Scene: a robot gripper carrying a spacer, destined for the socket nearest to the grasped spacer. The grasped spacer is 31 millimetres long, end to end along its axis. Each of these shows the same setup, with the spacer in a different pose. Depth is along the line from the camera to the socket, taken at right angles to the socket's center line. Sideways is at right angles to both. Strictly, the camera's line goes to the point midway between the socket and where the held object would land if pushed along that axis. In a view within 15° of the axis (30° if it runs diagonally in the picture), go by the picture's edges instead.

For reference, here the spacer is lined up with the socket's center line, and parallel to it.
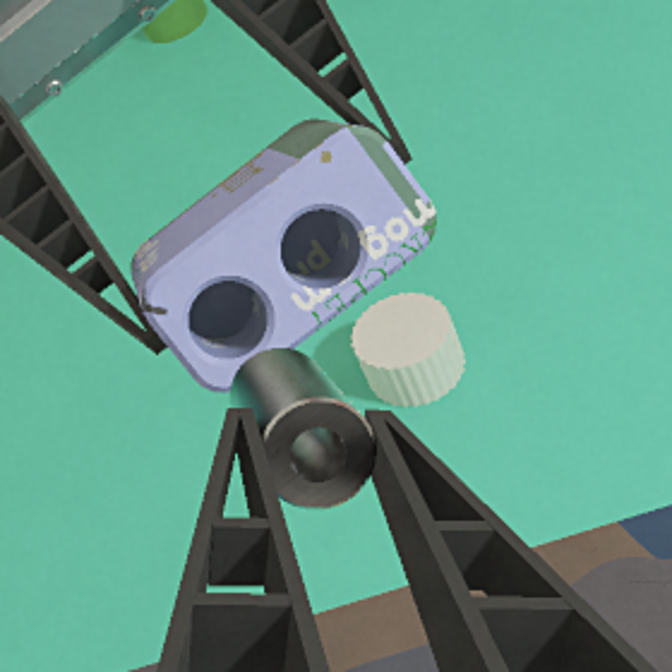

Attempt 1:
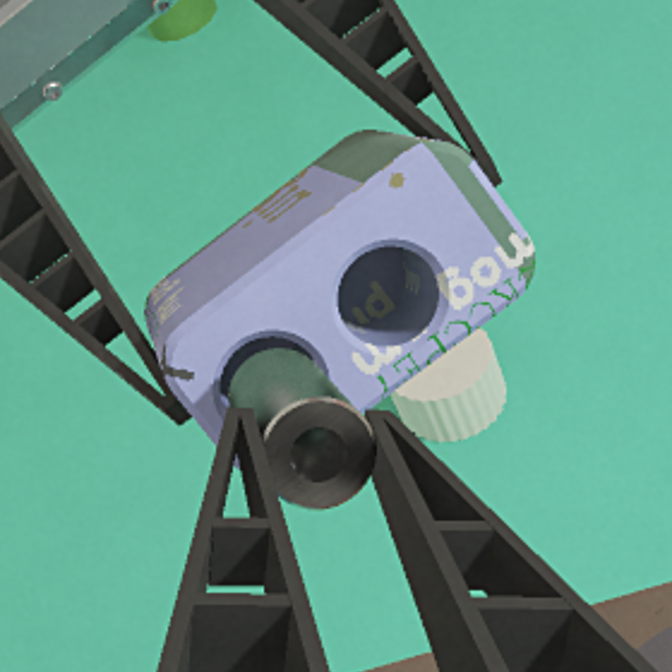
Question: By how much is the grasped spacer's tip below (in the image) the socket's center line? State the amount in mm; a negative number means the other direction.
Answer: -0.1
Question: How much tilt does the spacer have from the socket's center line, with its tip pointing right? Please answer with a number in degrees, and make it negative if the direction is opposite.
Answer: 0
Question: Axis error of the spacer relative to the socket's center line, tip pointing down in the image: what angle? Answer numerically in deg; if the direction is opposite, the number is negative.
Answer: 0
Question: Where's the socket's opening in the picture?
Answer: (271, 387)

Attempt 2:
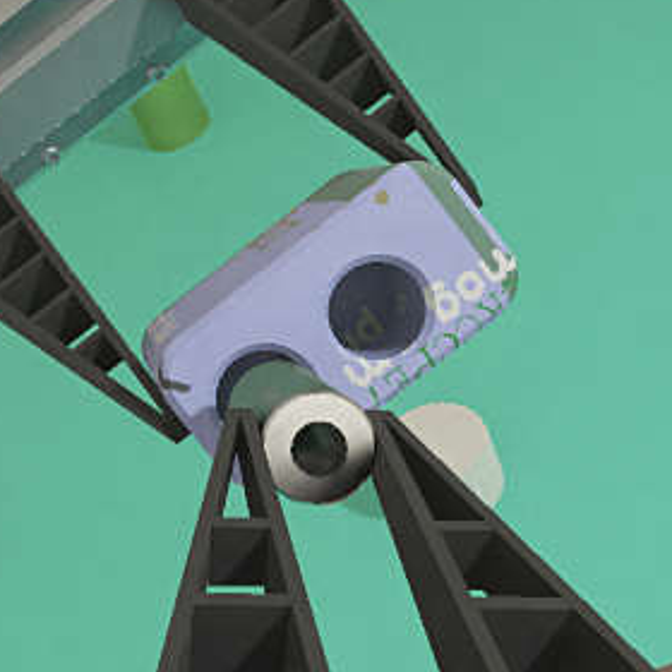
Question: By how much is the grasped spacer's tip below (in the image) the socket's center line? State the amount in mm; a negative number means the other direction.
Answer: 0.0
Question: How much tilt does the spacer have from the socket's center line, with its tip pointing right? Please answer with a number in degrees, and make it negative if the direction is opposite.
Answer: 0
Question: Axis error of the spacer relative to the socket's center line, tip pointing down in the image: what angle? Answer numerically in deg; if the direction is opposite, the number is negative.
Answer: 0
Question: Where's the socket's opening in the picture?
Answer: (265, 400)

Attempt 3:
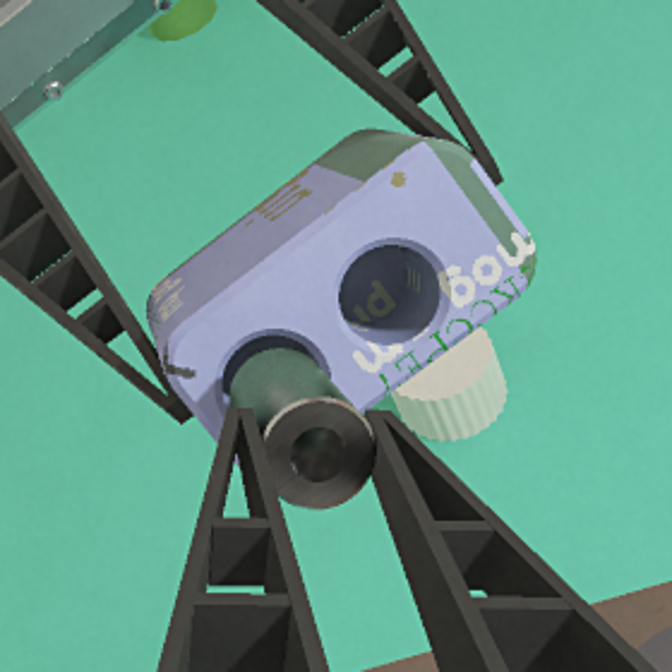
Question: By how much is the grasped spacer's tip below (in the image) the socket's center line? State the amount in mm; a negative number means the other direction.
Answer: 0.1
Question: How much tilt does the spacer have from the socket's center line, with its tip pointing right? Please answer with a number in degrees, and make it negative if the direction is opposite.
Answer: 0
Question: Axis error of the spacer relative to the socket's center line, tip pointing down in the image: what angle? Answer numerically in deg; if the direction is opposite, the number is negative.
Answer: 0
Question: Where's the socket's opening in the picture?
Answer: (273, 386)

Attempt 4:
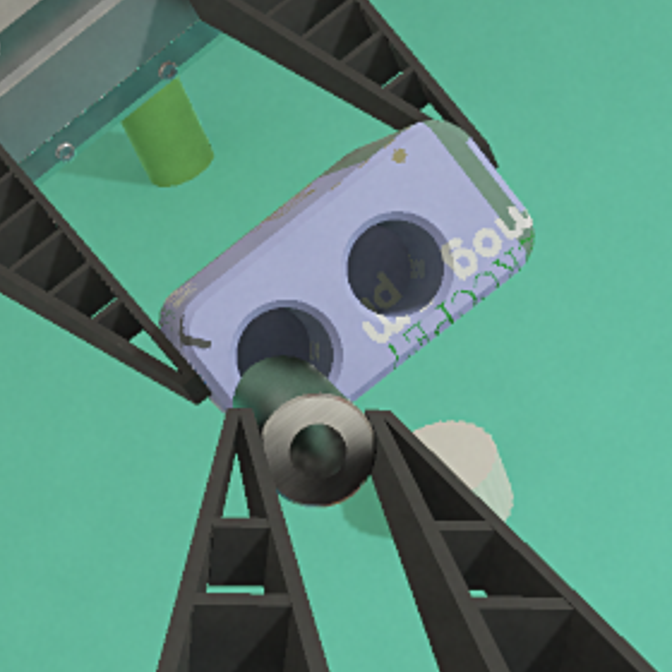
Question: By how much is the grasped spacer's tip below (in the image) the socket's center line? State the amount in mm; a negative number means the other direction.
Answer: 6.6
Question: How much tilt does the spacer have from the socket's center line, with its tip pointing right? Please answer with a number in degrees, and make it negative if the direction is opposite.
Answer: 1
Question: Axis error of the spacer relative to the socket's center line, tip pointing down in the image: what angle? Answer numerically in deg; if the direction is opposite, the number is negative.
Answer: -6
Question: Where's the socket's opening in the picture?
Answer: (286, 356)

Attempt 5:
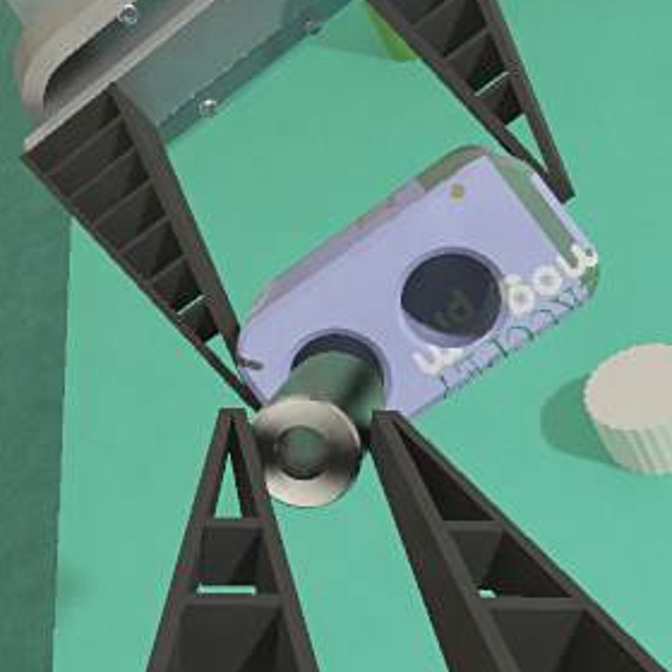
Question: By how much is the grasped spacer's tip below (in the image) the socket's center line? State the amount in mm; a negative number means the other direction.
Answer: -2.1
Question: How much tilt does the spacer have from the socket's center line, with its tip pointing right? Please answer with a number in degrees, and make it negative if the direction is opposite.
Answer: 7
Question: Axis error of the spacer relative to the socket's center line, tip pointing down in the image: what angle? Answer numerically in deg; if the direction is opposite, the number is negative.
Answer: 0
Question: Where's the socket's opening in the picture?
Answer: (335, 381)

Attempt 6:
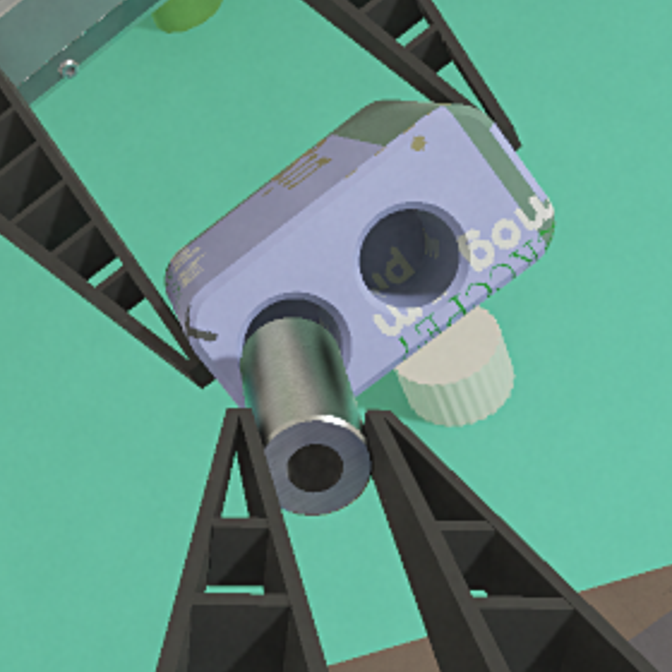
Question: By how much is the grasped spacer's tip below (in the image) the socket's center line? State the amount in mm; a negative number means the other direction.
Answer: 0.0
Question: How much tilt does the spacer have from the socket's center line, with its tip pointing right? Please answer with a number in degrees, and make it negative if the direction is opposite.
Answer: 3
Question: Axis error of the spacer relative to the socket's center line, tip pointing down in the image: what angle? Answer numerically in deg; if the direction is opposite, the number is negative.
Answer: -14
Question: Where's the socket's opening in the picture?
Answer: (294, 349)

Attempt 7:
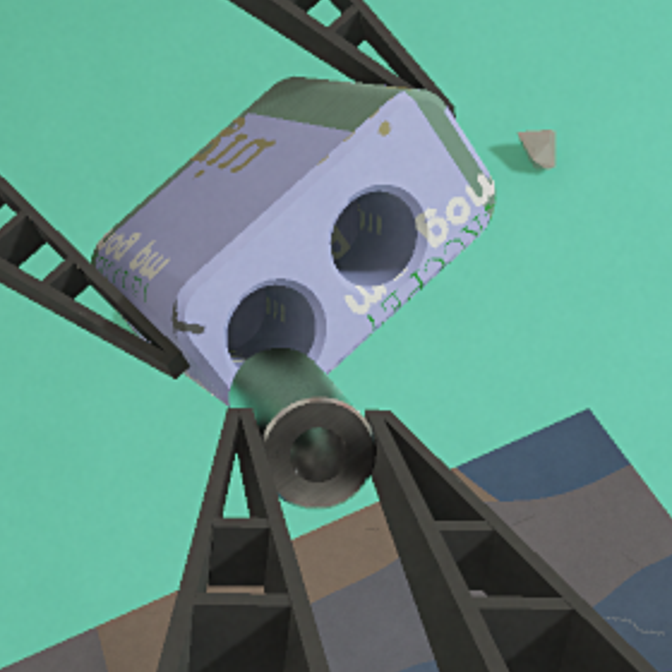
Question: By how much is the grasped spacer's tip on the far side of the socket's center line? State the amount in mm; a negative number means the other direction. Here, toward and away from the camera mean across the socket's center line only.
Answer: -1.0
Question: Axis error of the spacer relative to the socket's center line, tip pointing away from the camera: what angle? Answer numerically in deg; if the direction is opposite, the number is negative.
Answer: 15
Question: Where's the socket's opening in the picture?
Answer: (275, 334)
